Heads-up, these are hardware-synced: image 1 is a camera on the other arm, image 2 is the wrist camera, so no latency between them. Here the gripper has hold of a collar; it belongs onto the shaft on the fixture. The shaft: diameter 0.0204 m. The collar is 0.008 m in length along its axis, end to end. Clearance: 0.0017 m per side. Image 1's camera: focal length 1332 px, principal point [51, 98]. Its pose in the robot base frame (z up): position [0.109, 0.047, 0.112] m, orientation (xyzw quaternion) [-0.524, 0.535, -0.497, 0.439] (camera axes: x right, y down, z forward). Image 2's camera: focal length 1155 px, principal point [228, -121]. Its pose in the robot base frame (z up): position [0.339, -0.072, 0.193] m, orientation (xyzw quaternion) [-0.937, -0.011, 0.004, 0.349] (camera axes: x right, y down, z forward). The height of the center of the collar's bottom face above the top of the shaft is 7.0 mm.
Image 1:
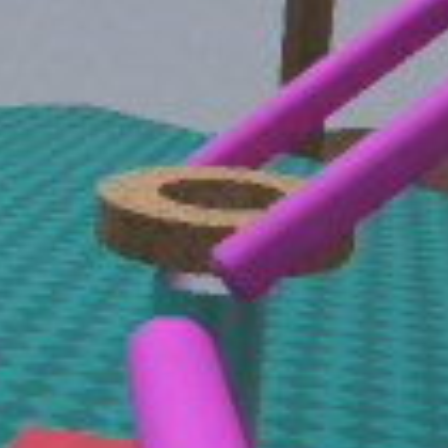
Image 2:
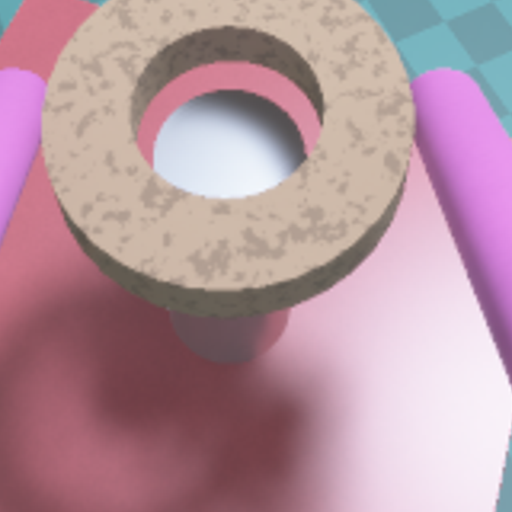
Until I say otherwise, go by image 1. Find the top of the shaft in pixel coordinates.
[210, 278]
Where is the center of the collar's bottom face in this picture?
[221, 240]
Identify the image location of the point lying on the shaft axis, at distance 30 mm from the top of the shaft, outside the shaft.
[221, 111]
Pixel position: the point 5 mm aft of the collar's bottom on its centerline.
[223, 213]
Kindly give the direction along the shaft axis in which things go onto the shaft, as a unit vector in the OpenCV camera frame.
[-0.05, 0.99, 0.12]
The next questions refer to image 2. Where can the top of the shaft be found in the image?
[230, 156]
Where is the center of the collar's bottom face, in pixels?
[229, 141]
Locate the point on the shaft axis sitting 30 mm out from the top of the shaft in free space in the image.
[230, 31]
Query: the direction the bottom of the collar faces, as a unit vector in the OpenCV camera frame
[0.04, 0.66, 0.75]
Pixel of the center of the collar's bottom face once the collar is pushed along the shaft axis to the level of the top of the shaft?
[229, 166]
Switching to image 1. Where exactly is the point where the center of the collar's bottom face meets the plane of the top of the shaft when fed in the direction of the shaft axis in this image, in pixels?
[219, 278]
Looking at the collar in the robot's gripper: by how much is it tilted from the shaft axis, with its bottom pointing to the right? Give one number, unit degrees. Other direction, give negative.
0
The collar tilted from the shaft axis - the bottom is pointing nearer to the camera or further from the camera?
further
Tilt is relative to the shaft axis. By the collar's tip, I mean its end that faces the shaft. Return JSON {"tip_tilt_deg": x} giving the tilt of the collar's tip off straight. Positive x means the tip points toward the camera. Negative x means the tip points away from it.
{"tip_tilt_deg": -2}
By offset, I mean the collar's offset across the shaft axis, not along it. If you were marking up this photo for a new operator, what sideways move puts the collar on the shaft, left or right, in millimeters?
Left, 1 mm
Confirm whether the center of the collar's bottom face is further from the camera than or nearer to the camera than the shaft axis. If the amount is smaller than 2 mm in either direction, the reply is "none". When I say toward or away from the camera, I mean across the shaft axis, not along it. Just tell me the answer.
none
